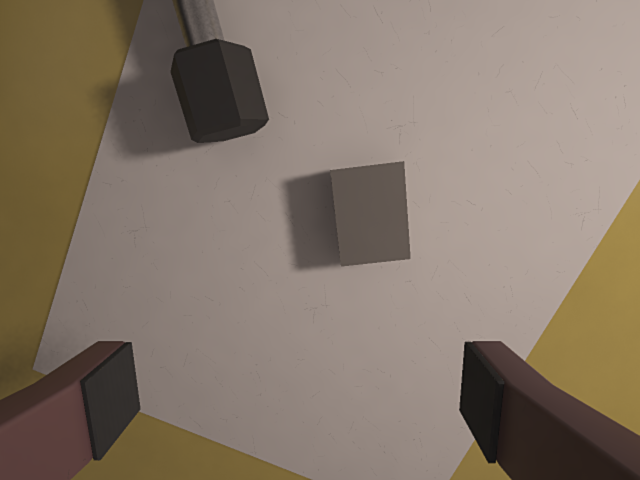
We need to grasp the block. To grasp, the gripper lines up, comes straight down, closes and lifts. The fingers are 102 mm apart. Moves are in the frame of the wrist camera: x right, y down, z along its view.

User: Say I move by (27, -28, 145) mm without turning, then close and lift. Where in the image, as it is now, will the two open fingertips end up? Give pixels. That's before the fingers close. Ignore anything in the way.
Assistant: (278, 259) and (416, 258)

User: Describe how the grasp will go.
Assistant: It's held firmly, and lifts cleanly.

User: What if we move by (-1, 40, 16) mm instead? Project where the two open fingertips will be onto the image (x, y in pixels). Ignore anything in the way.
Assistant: (156, 467) and (439, 470)

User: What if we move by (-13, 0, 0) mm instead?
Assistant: (94, 375) and (417, 376)

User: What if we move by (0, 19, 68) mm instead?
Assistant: (207, 358) and (405, 359)

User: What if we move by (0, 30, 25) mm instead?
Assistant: (171, 427) and (434, 429)
